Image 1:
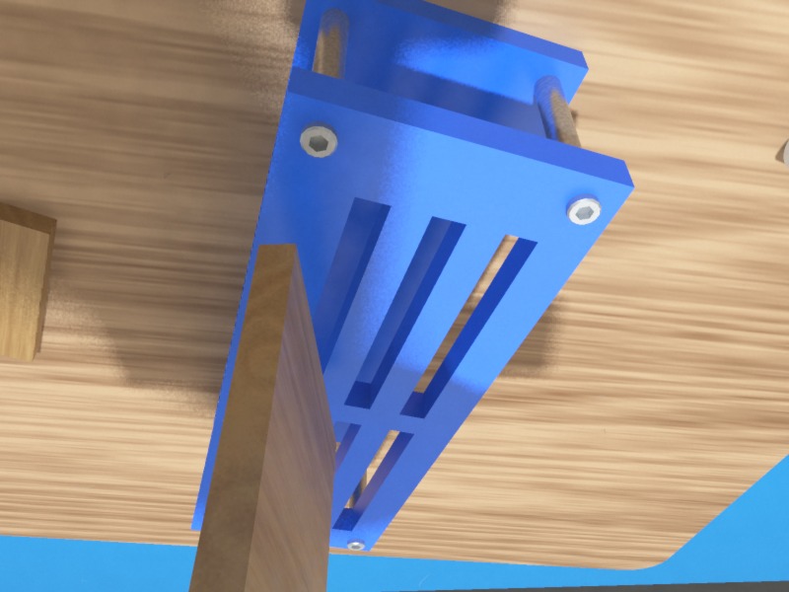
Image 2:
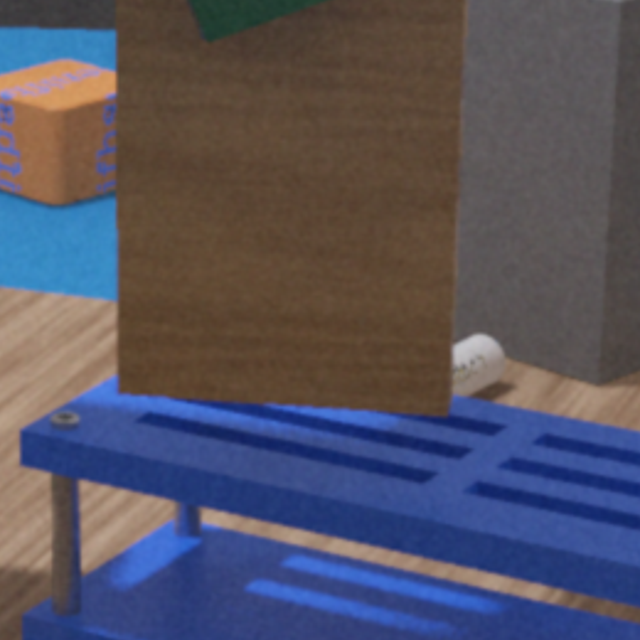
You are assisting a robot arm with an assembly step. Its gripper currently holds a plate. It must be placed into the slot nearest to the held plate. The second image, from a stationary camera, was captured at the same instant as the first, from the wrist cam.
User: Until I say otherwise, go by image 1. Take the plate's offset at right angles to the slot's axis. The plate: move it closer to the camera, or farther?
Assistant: Closer
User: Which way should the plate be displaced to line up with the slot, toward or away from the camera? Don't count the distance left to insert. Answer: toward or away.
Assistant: toward
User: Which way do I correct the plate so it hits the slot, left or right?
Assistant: right
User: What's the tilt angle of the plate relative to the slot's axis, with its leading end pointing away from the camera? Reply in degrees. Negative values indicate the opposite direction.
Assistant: 0
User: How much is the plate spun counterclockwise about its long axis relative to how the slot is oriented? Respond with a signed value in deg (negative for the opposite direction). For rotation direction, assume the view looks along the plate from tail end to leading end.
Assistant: 20
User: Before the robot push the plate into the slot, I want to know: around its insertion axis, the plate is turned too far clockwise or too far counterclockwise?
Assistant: Too far counterclockwise
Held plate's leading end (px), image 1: [304, 359]
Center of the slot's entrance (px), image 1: [330, 315]
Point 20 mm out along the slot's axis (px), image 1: [322, 411]
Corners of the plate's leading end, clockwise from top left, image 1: [259, 243], [296, 242], [336, 441], [310, 442]
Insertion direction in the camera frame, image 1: [0.00, -0.73, 0.68]
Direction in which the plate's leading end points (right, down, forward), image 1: [0.00, -0.73, 0.68]
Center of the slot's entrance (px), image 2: [282, 446]
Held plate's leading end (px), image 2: [282, 400]
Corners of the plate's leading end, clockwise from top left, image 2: [122, 384], [452, 406], [448, 417], [116, 395]
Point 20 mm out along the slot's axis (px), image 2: [284, 331]
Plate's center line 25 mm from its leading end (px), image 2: [285, 253]
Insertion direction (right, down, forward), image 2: [0.05, 0.91, 0.40]
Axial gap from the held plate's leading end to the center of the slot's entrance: 9.5 mm
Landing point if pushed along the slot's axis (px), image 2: [281, 455]
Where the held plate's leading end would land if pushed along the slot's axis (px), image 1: [309, 317]
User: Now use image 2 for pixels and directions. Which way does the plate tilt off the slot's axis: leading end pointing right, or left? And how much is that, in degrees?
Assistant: 0°
